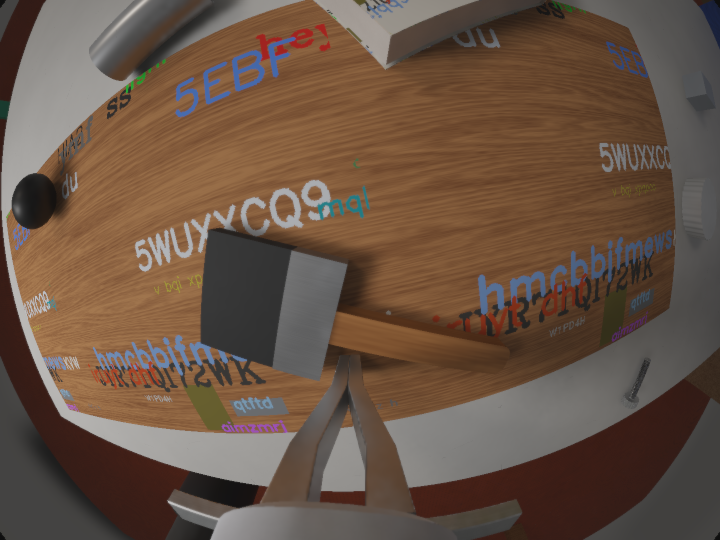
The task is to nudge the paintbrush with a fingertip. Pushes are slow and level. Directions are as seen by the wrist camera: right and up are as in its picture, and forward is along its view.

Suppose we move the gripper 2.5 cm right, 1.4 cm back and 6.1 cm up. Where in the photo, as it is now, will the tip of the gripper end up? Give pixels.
(402, 250)

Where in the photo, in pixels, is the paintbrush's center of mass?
(319, 319)

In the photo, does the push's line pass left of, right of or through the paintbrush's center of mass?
Right of it

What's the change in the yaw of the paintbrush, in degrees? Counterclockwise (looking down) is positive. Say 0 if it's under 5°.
41
